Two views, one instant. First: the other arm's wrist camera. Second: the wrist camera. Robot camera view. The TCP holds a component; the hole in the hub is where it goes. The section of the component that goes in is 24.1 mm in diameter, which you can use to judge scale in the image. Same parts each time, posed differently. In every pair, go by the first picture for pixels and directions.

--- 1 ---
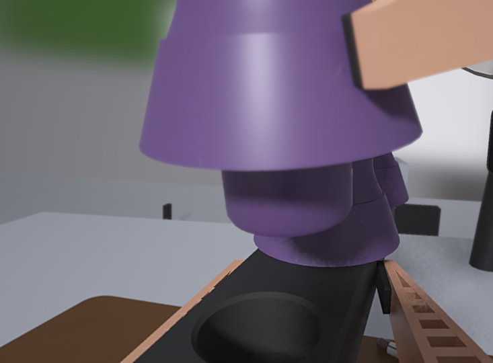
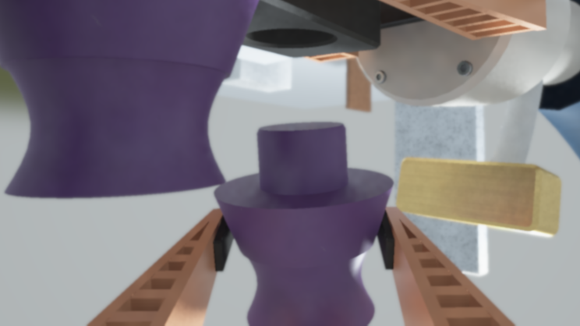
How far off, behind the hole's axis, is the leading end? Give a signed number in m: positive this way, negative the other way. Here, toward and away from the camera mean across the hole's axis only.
0.0007

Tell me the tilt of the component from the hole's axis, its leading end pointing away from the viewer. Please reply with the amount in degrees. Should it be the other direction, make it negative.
6
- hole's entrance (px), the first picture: [260, 325]

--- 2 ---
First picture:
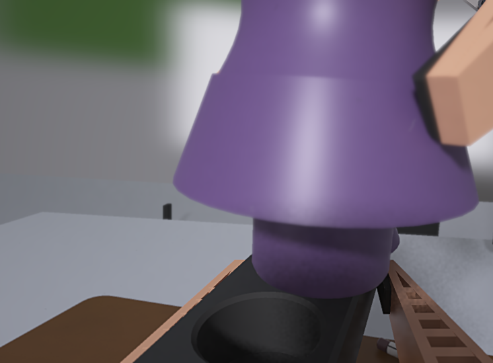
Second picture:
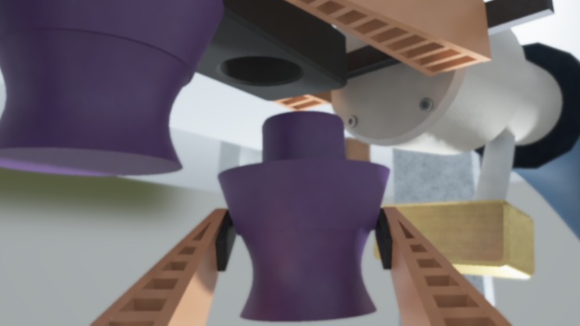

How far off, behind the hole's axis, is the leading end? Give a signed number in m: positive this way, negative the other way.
-0.0079

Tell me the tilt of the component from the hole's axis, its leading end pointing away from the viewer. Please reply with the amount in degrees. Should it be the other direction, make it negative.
0
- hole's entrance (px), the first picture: [260, 325]
